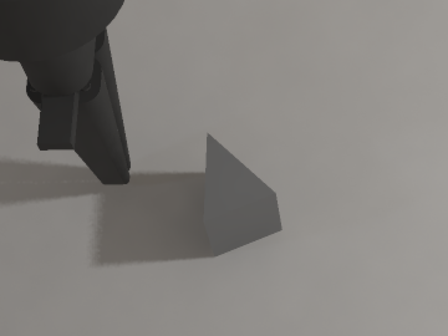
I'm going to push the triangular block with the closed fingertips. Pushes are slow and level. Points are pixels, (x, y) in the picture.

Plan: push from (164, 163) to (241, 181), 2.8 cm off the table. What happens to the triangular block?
It slides, and turns clockwise by about 40° (seen from above).
